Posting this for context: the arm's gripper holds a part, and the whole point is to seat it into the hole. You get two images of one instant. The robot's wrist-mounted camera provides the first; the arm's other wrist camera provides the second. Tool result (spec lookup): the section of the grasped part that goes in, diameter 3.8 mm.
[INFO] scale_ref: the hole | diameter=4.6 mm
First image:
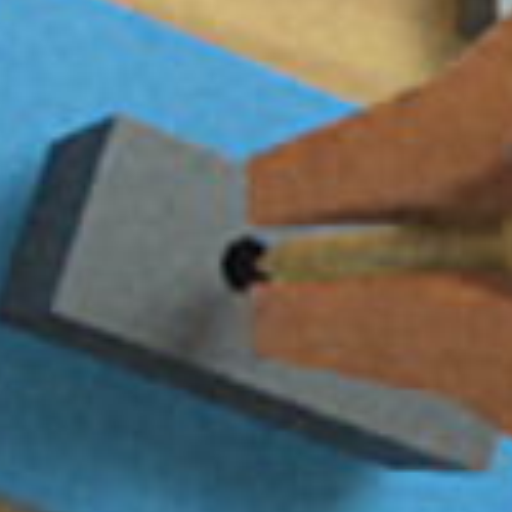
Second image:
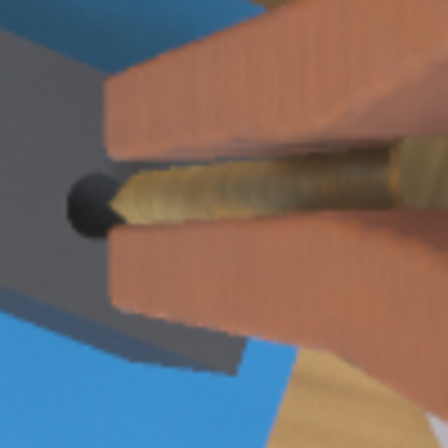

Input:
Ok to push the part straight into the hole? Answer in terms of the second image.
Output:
Yes. It's lined up and straight, so slide it straight in.
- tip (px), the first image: [261, 265]
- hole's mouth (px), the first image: [247, 265]
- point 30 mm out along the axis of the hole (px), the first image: [417, 235]
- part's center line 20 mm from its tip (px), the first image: [375, 255]
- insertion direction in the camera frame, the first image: [-0.28, 0.05, 0.96]
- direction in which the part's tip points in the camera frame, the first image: [-0.30, 0.02, 0.95]
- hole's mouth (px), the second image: [97, 206]
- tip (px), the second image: [114, 203]
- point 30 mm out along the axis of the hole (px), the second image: [304, 206]
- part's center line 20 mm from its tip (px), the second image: [243, 192]
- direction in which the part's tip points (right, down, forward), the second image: [-0.30, 0.02, 0.95]
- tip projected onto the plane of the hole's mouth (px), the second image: [97, 203]
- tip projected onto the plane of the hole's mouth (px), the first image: [247, 268]

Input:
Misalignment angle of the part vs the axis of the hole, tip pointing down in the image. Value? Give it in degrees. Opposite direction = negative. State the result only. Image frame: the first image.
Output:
-2.0
